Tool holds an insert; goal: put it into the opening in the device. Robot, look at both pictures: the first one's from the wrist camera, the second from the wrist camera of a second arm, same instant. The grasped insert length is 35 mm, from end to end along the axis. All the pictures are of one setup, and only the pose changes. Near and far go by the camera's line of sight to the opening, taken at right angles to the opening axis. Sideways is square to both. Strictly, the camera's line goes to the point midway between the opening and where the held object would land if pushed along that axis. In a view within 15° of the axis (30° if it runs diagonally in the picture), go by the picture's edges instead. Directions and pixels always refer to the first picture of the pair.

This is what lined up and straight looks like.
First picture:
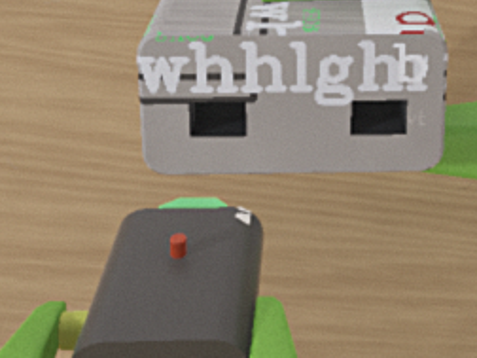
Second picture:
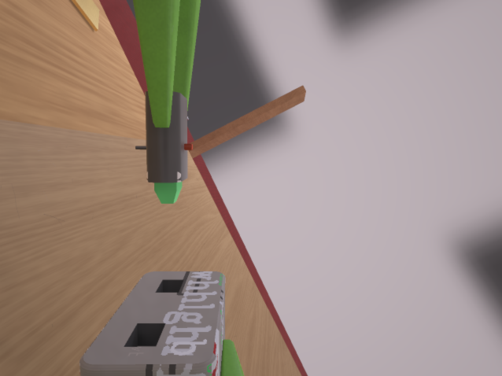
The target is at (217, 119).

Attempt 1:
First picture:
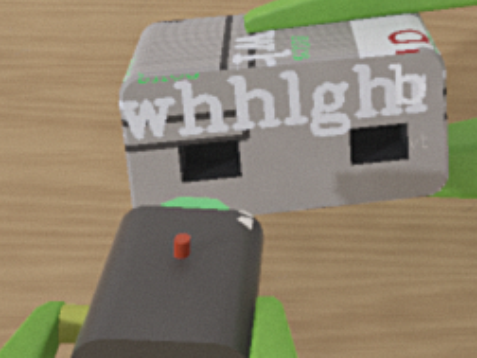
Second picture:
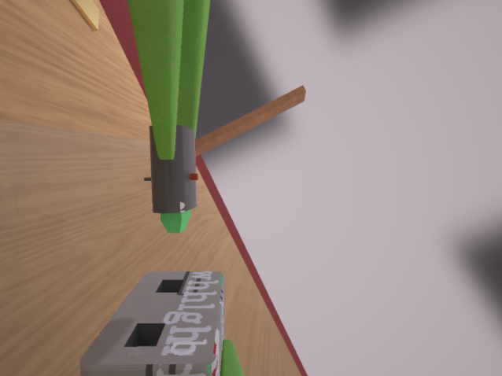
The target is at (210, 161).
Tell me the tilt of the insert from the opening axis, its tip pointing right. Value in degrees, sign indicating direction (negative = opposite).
3

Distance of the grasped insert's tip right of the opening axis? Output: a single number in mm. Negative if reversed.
-1

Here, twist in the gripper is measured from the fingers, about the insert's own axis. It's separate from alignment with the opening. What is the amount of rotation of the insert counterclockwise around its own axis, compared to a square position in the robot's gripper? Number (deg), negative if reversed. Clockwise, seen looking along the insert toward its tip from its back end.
-5

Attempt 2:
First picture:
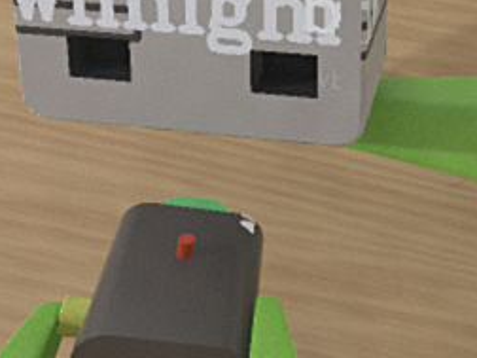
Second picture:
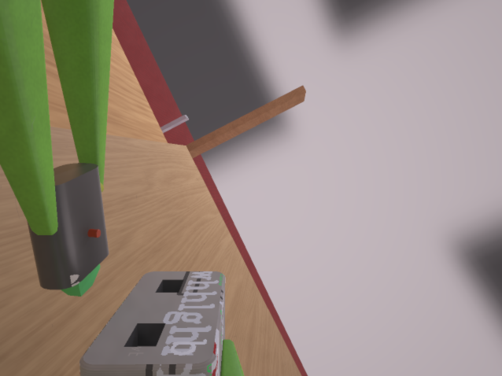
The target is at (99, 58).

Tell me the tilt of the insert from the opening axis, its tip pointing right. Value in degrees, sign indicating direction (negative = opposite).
-10

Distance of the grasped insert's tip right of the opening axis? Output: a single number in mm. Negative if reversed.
28

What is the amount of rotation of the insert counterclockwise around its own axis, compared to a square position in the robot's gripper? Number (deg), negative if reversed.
-9

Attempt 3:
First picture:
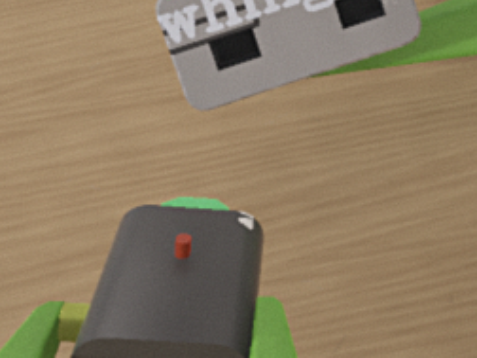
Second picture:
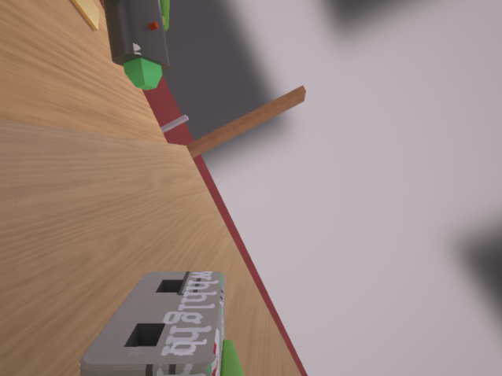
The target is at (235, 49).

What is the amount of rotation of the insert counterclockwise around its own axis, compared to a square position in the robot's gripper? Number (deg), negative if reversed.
-6

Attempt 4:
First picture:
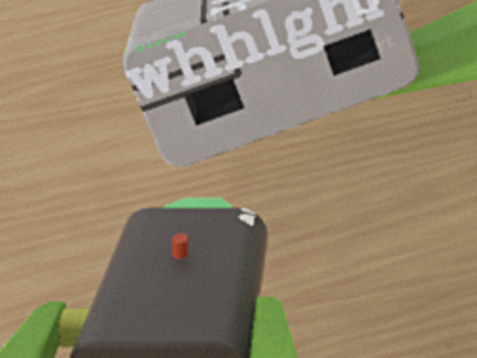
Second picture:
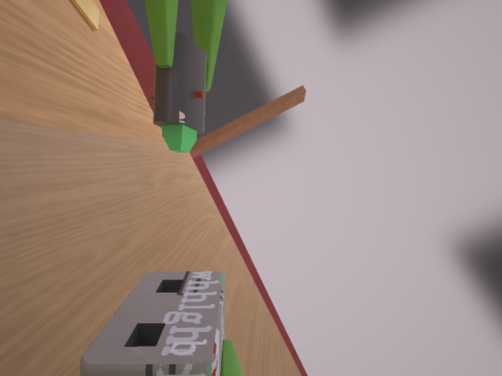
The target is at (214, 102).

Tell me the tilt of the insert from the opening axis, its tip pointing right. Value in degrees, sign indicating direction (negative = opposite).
8

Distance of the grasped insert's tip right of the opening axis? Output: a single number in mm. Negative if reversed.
-1

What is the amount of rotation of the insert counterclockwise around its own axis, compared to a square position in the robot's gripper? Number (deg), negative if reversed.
0
